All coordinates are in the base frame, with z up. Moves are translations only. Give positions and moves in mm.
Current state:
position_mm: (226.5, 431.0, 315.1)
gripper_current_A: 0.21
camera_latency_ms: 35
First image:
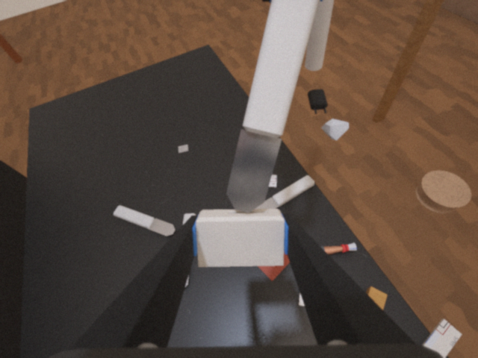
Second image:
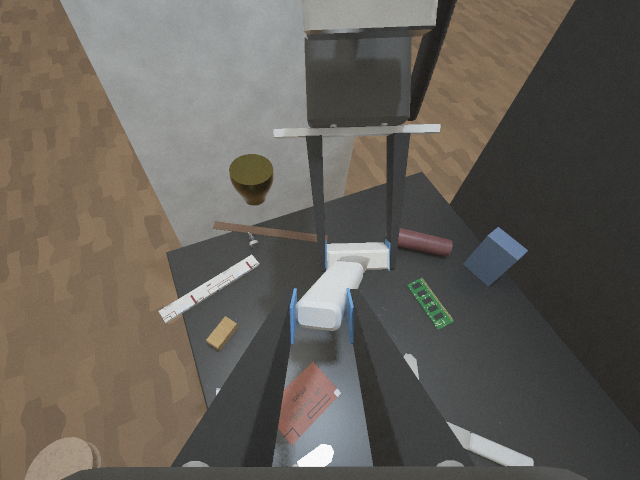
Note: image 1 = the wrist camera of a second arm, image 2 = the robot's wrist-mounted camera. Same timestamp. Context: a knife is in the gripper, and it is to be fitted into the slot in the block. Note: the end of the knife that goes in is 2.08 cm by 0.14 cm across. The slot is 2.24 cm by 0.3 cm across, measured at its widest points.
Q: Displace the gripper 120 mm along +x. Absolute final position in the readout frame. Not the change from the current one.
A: (346.5, 431.0, 315.1)
